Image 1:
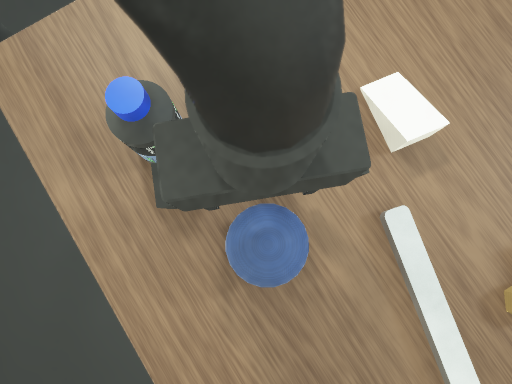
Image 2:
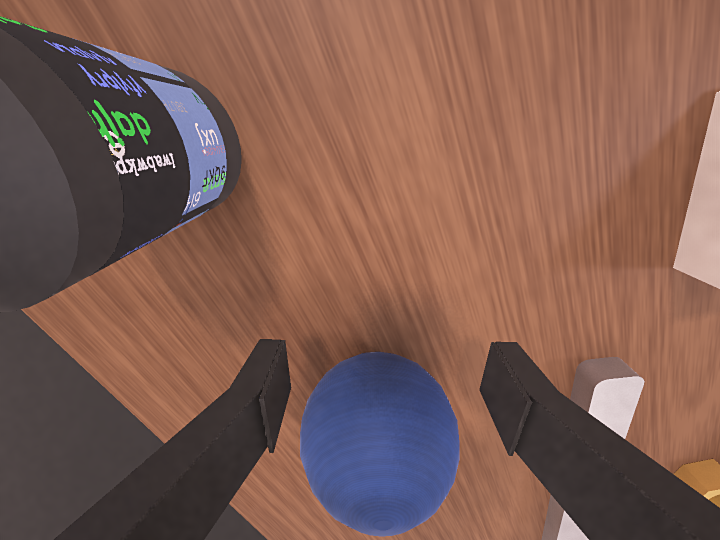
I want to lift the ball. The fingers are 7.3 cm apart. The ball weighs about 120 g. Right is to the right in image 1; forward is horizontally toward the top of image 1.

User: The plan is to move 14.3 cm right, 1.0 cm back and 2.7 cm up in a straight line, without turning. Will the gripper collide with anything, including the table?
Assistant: Yes
